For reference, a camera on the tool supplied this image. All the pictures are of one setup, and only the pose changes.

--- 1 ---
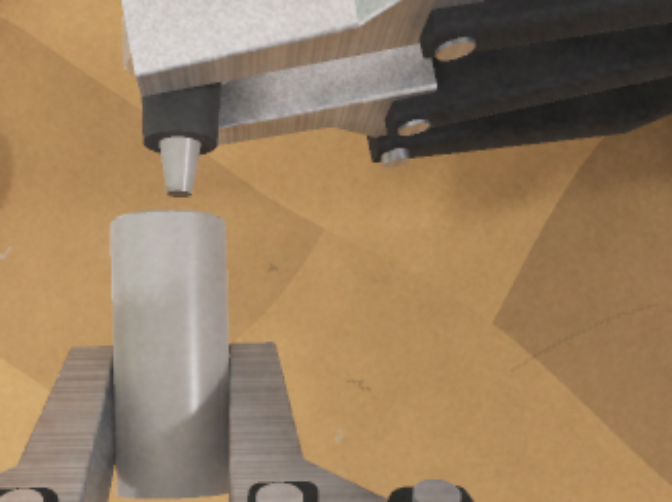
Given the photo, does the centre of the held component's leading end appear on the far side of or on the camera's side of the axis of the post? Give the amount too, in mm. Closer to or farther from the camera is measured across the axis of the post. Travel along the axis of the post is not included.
far side, 1 mm
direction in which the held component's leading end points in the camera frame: [-0.02, -1.00, 0.00]

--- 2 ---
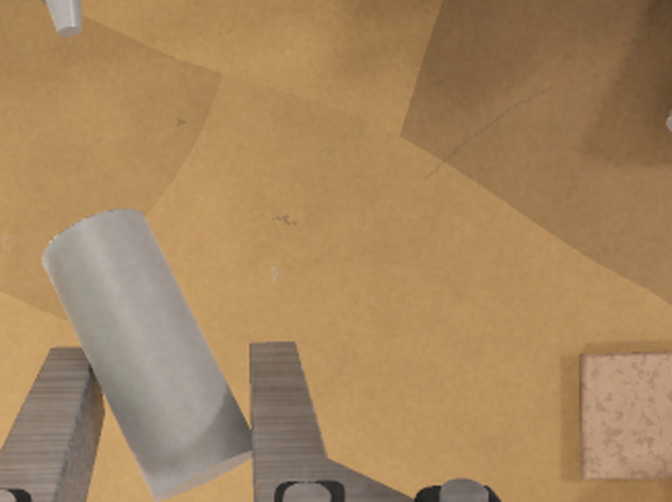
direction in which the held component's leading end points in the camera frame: [-0.44, -0.89, 0.15]

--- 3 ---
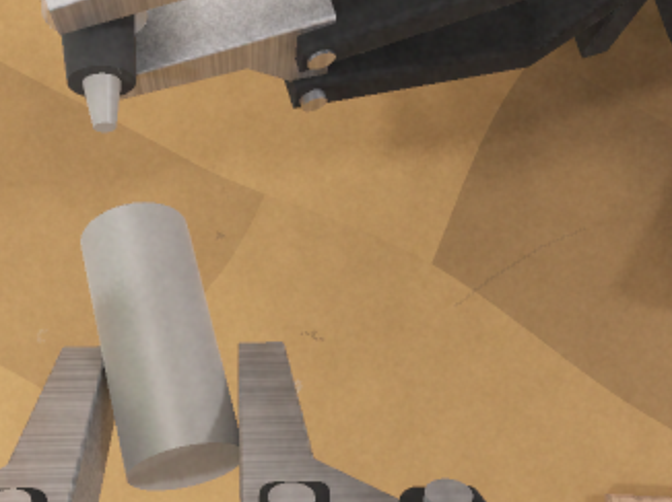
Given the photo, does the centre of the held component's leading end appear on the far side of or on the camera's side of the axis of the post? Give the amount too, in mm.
far side, 1 mm
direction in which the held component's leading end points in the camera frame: [-0.23, -0.90, 0.38]

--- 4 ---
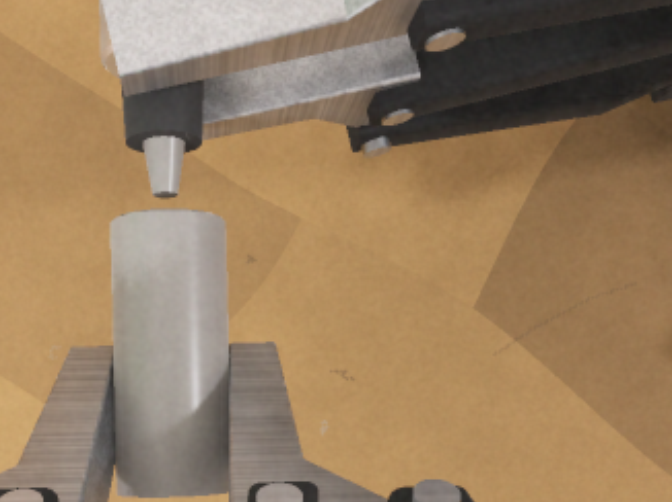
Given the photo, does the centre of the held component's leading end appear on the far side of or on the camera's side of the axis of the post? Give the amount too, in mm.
far side, 4 mm
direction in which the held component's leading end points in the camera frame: [-0.02, -1.00, 0.02]

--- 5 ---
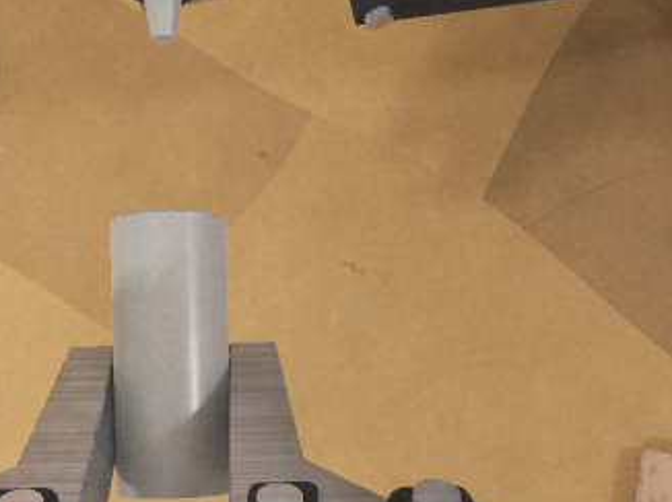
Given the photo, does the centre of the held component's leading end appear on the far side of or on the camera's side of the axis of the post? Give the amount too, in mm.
0 mm
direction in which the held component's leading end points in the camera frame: [-0.02, -1.00, 0.00]

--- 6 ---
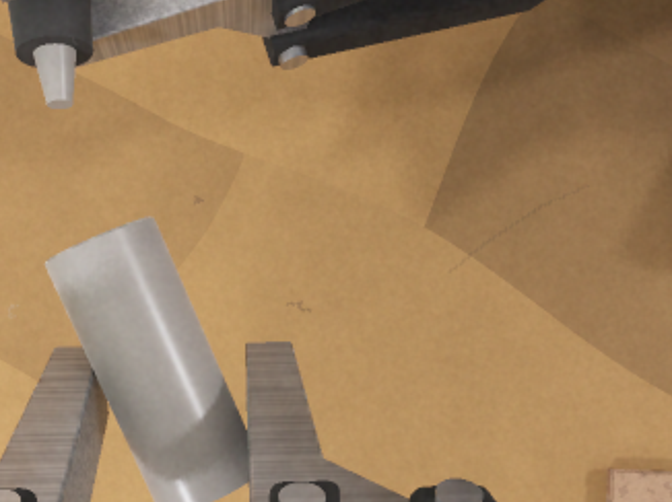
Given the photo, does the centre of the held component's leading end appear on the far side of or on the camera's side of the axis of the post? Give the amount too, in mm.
far side, 1 mm
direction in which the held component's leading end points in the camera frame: [-0.39, -0.90, -0.17]

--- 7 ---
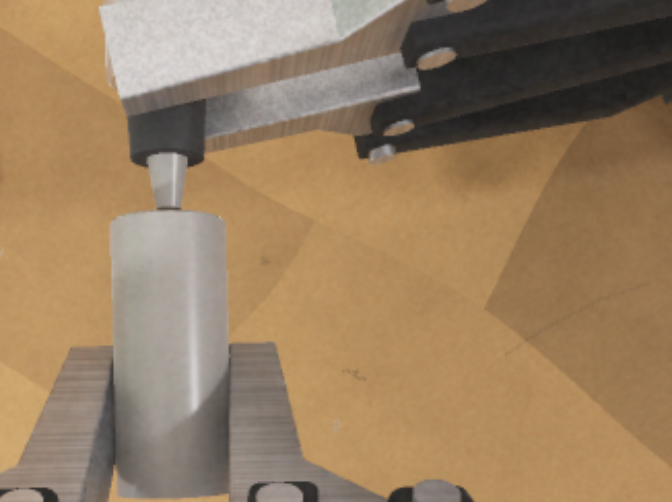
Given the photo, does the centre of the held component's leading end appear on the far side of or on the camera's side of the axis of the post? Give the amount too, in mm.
0 mm
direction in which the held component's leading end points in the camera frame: [-0.02, -1.00, 0.00]

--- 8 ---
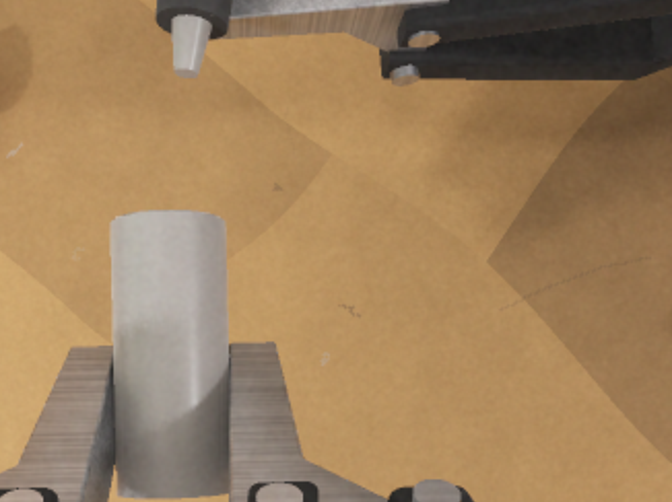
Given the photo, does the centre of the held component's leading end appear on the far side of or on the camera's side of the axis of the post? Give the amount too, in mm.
camera's side, 1 mm
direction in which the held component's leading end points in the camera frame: [-0.02, -1.00, 0.00]
